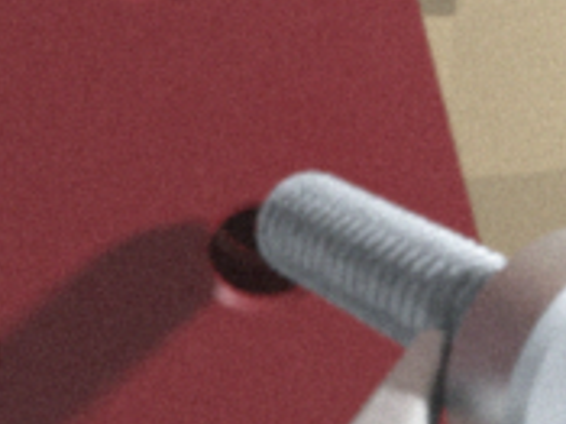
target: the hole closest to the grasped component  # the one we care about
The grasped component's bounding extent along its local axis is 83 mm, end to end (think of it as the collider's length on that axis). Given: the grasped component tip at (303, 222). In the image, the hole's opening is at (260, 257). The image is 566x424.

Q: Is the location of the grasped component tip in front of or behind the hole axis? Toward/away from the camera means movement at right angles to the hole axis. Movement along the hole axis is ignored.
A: in front

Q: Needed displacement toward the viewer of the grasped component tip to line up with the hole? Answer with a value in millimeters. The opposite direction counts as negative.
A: -14

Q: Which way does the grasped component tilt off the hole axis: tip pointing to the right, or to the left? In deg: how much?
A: 29° left

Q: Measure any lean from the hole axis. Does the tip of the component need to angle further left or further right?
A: Further right

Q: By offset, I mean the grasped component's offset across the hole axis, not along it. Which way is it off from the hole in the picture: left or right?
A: Right

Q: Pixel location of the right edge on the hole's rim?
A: (313, 260)

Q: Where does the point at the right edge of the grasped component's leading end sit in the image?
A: (346, 218)

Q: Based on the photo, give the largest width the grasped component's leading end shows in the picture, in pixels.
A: 98

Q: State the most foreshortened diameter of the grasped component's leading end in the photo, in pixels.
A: 83

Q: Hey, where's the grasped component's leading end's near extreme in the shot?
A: (305, 175)

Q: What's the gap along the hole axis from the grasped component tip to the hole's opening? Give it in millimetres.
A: 17 mm

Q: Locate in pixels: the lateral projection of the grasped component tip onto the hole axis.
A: (257, 290)

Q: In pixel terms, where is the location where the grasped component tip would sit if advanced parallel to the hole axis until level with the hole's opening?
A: (303, 194)

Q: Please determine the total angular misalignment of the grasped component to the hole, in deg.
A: 29

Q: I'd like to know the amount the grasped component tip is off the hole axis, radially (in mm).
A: 16
